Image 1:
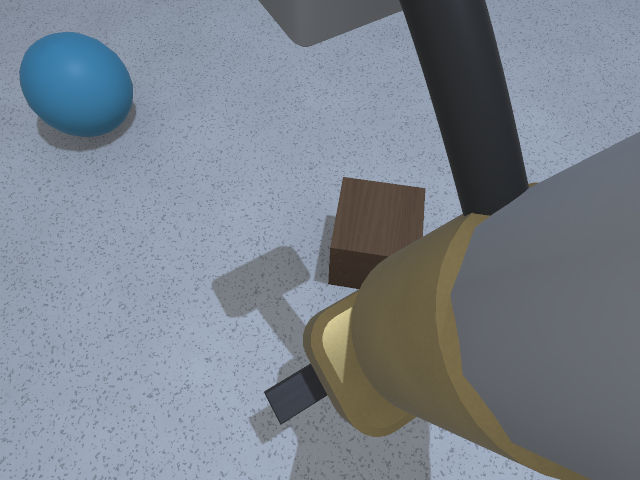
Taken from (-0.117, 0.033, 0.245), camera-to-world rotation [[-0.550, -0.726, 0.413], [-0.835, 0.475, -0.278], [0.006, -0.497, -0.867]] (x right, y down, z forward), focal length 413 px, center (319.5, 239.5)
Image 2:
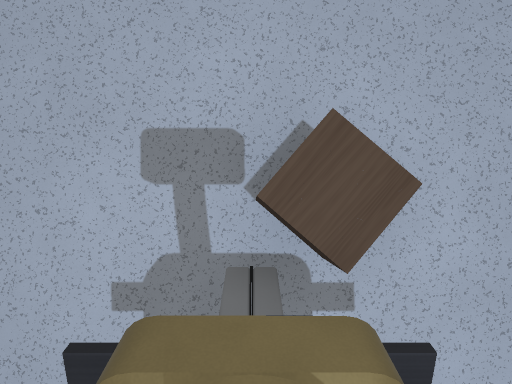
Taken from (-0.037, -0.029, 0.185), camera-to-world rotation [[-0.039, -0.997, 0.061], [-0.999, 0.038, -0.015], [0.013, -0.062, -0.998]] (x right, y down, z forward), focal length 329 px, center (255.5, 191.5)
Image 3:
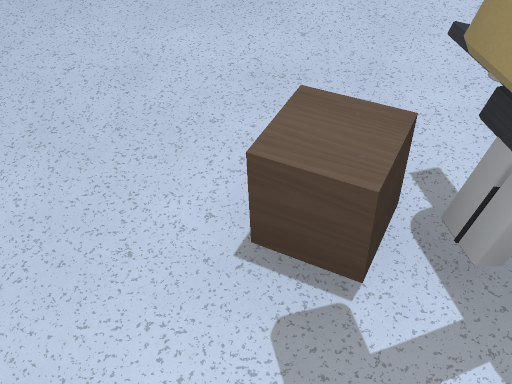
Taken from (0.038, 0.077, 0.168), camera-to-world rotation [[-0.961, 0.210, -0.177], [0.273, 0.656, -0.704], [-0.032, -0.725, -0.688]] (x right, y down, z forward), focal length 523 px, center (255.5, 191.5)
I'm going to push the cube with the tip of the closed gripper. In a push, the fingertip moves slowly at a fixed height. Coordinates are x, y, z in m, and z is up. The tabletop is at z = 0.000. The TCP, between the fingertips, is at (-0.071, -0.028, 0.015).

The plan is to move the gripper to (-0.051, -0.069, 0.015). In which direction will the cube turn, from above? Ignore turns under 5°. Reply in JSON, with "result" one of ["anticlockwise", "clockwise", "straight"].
{"result": "anticlockwise"}
